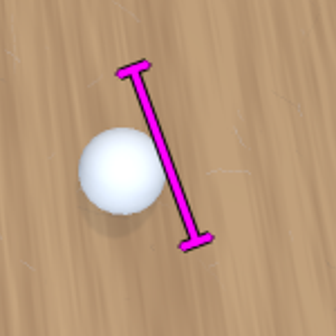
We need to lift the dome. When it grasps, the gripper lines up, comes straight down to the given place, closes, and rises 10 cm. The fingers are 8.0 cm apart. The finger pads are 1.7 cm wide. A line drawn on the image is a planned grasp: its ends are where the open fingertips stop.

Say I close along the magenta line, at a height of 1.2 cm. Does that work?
No
